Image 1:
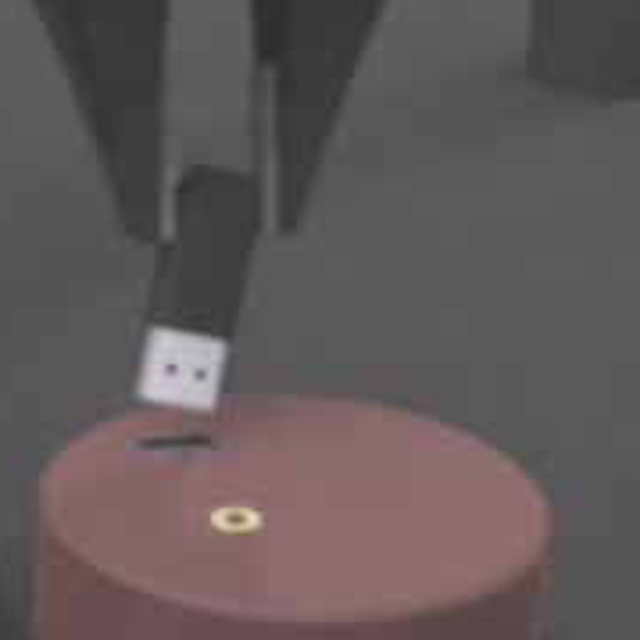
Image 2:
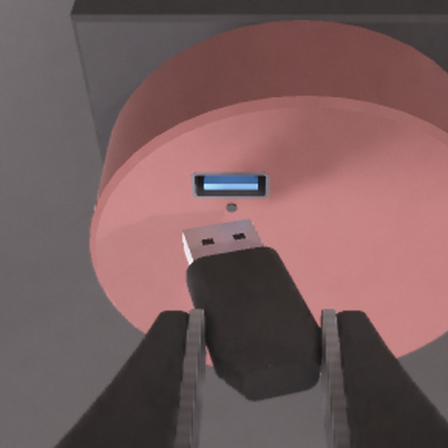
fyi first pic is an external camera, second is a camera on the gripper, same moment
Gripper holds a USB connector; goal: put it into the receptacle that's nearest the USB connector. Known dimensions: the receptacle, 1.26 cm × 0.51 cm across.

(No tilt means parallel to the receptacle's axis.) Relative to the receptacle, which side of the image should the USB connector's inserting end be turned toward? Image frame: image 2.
Right

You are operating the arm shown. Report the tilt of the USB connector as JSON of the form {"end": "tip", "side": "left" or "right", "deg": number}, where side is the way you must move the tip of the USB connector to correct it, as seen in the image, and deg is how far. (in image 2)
{"end": "tip", "side": "right", "deg": 14}

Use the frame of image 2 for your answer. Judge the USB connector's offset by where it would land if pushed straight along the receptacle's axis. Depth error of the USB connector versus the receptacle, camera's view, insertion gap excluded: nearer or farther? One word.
farther

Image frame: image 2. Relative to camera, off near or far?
Far

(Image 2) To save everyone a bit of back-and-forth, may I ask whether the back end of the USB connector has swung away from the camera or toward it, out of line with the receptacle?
Toward

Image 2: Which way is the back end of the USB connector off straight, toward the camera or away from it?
Toward the camera, by 19°.

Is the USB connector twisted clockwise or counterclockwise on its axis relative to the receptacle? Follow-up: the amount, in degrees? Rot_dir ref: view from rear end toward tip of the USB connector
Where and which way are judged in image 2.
0 degrees
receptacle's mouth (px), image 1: x=177, y=443
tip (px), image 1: x=174, y=404
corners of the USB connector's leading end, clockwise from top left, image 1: x=136, y=396, x=202, y=409, x=212, y=412, x=145, y=399
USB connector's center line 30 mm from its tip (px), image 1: x=211, y=225
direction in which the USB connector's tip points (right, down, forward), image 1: [-0.20, 0.98, -0.06]
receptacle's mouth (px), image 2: x=230, y=185
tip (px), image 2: x=217, y=234
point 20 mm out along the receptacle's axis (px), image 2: x=226, y=271
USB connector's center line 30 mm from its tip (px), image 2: x=262, y=336
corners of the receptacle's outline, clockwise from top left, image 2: x=194, y=175, x=266, y=175, x=265, y=196, x=196, y=196
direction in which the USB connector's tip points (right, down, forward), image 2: [-0.26, -0.49, 0.83]
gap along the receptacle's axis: 9 mm
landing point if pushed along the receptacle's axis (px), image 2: x=219, y=199
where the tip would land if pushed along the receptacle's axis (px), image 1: x=171, y=452
